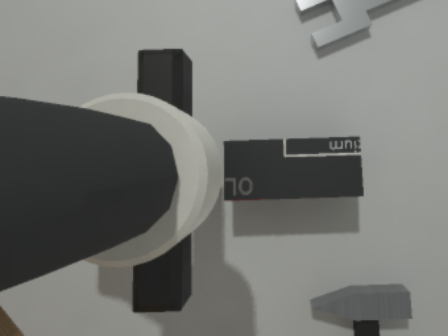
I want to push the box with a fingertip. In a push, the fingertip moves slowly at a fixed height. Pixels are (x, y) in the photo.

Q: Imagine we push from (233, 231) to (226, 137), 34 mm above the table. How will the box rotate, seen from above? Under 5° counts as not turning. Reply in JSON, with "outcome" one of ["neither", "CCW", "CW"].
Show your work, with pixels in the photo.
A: In the photo, it goes mostly up.
The center of mass is at (291, 168).
The push's line passes left of the center of mass.
Pushing up, left of the center of mass, turns it clockwise.
Answer: {"outcome": "CW"}
